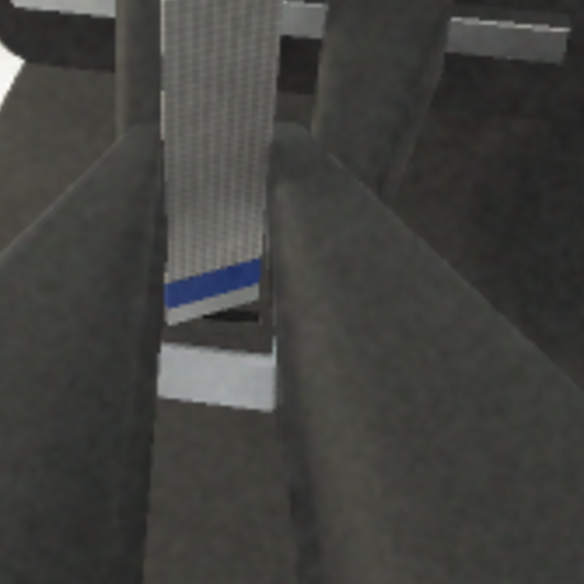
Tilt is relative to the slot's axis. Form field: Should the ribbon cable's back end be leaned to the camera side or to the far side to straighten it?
The back end should be leaned 3.6° to the camera side.

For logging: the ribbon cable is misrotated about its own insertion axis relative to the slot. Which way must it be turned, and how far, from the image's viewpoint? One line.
clockwise 25.7 degrees

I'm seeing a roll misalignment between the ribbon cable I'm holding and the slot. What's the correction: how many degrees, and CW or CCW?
25.7° CW

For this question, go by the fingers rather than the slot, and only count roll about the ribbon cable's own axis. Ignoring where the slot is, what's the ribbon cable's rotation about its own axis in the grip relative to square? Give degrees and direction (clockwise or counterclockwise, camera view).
17.7° counterclockwise

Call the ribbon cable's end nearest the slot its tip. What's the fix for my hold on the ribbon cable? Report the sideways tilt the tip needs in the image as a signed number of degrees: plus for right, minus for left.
2.9°

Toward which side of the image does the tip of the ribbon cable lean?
Left

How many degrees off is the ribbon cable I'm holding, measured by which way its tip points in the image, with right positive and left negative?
-2.9°

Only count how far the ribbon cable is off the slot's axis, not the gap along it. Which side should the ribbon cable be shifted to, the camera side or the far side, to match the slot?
The far side, 10.3 mm.
